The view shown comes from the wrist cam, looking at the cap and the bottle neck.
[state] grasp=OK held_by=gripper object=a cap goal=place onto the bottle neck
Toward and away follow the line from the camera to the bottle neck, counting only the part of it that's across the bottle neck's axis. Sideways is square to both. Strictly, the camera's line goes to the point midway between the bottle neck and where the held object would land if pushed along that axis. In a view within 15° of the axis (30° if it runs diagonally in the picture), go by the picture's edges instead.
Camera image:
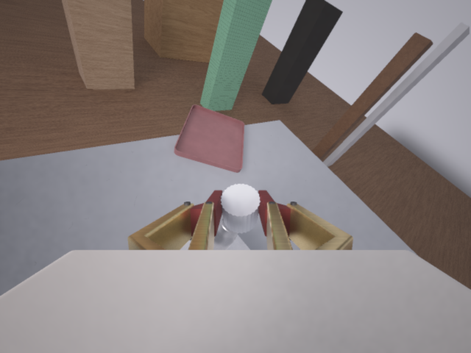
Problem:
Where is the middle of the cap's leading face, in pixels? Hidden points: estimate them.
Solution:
(240, 217)
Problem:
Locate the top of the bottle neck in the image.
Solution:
(232, 220)
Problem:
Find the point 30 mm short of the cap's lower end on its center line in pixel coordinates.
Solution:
(240, 199)
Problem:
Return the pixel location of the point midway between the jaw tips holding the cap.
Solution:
(240, 200)
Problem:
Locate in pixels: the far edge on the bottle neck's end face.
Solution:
(238, 213)
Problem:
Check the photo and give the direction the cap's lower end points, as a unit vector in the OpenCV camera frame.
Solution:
[0.00, 0.66, 0.75]
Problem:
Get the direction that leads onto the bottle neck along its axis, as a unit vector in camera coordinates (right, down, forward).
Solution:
[-0.35, 0.61, 0.70]
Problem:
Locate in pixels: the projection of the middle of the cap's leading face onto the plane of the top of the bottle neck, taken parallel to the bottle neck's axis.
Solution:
(230, 230)
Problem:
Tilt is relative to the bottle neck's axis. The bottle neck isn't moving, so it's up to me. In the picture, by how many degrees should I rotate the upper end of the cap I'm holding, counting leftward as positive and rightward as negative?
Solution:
-18°
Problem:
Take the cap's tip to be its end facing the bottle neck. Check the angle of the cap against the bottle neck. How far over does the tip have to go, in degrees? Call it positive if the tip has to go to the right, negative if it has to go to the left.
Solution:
-18°
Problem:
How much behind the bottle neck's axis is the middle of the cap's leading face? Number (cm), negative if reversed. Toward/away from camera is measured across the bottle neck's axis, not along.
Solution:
-1.1
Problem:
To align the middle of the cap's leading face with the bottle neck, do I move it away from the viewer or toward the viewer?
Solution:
Away
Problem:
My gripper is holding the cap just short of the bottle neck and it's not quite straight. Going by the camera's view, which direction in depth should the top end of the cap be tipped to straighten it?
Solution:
Away from the camera
